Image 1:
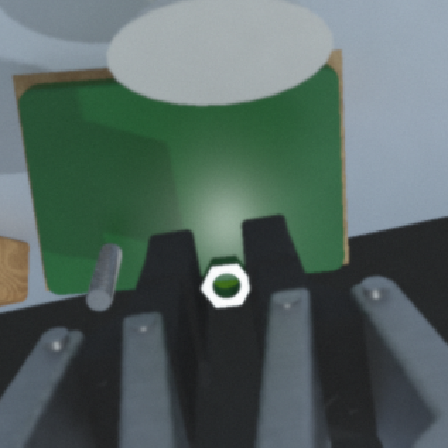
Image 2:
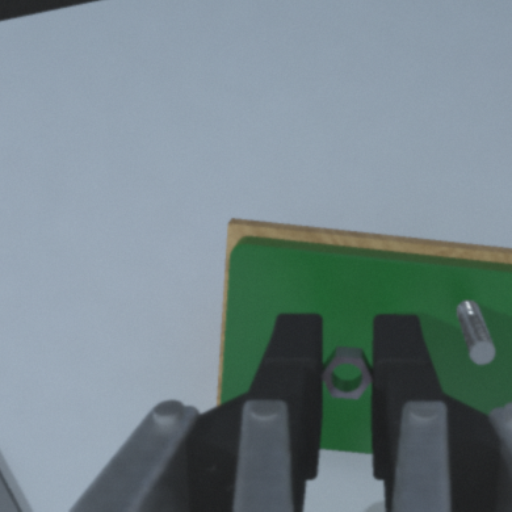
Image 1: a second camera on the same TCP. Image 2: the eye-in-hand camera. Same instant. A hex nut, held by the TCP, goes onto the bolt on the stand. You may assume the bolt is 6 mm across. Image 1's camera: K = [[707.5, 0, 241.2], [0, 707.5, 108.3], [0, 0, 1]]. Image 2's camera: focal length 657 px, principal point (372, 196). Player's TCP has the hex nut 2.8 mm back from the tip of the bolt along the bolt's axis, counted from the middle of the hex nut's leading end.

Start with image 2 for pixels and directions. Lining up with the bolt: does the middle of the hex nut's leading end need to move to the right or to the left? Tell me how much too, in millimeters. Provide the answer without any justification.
30 mm right
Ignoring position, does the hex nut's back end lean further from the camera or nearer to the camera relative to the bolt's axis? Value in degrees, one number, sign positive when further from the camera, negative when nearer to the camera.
0.0
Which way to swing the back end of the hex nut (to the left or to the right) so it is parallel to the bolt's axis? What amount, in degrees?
0.0°
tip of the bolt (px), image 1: (99, 300)
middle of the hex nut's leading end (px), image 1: (225, 274)
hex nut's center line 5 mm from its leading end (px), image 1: (226, 285)
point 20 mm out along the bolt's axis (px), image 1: (86, 351)
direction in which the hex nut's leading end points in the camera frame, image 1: [-0.06, -0.26, 0.96]
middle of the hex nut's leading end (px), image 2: (347, 366)
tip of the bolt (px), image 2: (482, 353)
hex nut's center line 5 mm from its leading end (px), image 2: (346, 377)
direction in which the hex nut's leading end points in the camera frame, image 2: [0.00, -0.24, 0.97]
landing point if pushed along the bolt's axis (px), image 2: (348, 360)
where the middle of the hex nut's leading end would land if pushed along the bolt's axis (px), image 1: (225, 268)
